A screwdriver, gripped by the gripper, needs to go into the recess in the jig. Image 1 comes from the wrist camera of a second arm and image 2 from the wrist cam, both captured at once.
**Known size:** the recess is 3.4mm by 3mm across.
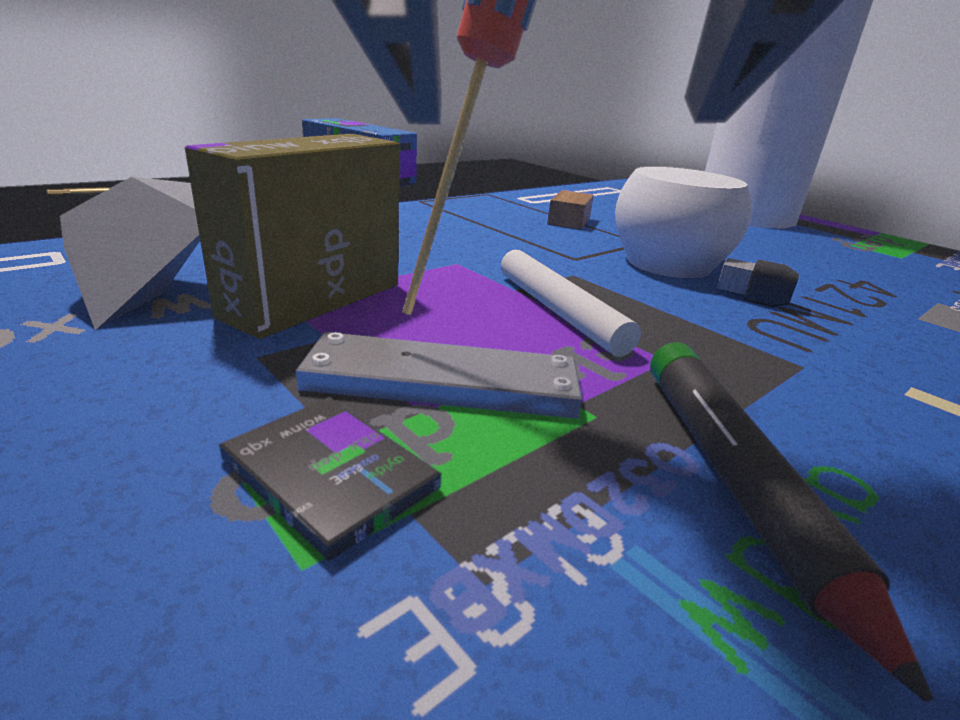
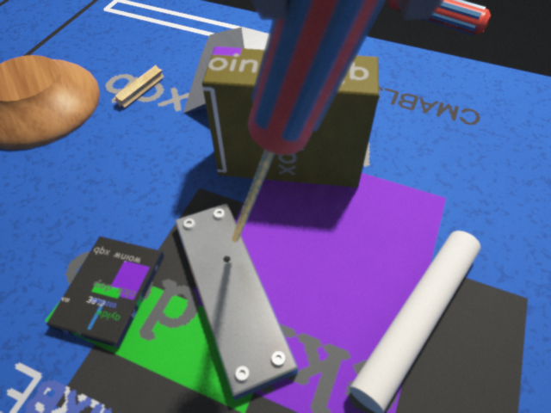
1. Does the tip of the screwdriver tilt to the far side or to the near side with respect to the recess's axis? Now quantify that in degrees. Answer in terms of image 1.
near side, 7.2 degrees
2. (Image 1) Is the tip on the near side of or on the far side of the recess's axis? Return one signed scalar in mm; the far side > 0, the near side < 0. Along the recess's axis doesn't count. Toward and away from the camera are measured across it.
+5.1
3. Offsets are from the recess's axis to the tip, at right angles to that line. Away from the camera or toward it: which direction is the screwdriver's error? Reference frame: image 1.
Away from the camera.
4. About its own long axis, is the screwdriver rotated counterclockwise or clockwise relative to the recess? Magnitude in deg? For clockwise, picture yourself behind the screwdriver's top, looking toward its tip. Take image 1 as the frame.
Hard to tell from this view: somewhere between 40.0 degrees clockwise and 8.0 degrees clockwise. I'd look again from closer, or from another side.
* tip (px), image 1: (406, 313)
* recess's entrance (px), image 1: (406, 353)
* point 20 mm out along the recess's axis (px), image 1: (407, 292)
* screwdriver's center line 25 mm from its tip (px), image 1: (430, 233)
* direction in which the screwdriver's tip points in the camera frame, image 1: [-0.32, 0.89, 0.31]
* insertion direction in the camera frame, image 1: [-0.08, 0.88, 0.47]
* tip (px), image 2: (235, 239)
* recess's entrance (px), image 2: (226, 259)
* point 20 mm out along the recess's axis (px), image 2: (221, 233)
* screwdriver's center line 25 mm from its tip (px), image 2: (245, 212)
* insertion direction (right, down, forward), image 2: [0.01, 0.59, 0.80]
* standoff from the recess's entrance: 11.4 mm
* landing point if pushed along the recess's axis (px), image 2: (237, 253)
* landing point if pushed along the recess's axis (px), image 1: (406, 346)
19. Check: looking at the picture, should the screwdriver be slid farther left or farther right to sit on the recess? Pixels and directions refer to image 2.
Farther left
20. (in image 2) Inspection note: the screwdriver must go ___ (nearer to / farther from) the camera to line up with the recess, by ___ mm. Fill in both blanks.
Nearer to, 1.8 mm
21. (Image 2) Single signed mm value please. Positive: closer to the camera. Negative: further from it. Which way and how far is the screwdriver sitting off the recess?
-1.8
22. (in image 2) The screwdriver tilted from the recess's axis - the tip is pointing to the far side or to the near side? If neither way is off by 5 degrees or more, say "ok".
far side
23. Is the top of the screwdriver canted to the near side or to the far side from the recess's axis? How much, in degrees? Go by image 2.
near side, 11.9 degrees
